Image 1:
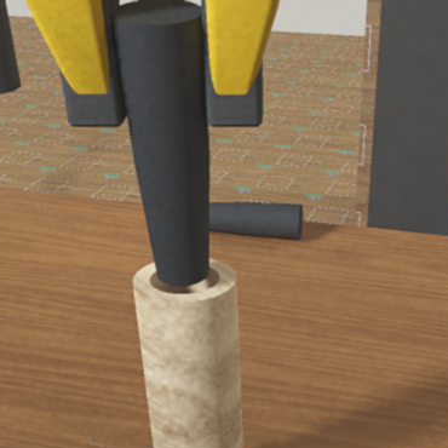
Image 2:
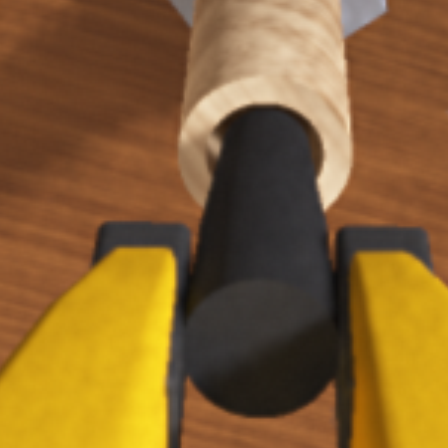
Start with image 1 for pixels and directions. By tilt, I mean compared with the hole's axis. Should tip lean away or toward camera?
toward
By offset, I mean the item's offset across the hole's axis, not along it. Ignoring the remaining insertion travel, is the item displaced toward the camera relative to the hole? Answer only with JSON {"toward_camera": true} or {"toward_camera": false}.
{"toward_camera": true}
